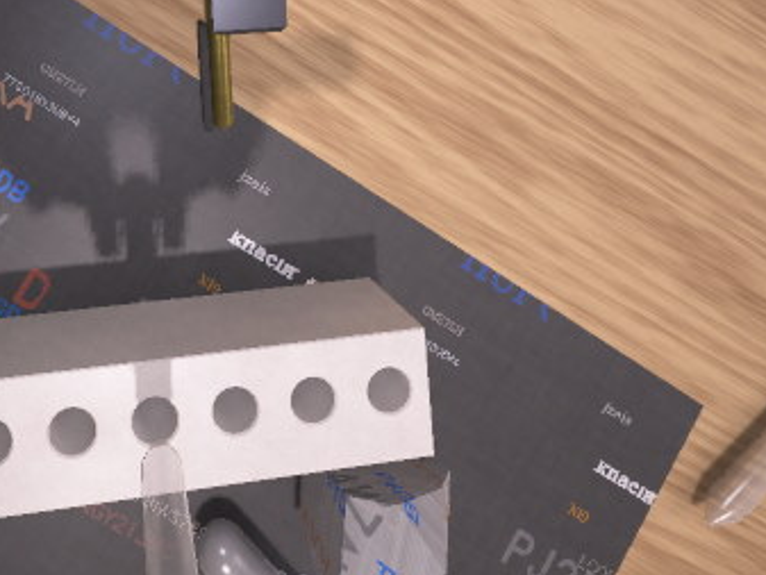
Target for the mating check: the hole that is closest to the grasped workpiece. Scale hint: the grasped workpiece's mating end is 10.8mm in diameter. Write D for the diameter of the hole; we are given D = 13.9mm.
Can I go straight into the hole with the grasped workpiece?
Yes. It's lined up and straight, so slide it straight in.
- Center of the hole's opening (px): (154, 422)
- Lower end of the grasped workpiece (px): (158, 440)
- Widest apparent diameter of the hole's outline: 49 px
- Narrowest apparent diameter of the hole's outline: 45 px
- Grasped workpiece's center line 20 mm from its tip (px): (164, 497)
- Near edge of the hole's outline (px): (152, 398)
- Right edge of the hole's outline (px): (177, 418)
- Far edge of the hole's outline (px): (157, 445)
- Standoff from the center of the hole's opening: 8.8 mm
